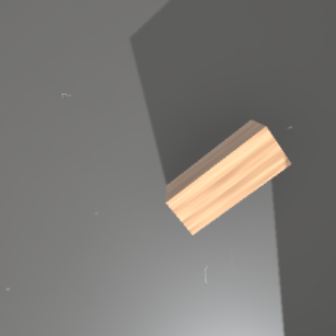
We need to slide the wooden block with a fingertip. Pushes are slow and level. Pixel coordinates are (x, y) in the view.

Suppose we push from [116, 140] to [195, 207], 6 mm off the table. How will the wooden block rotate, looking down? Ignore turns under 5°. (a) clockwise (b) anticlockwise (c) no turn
b
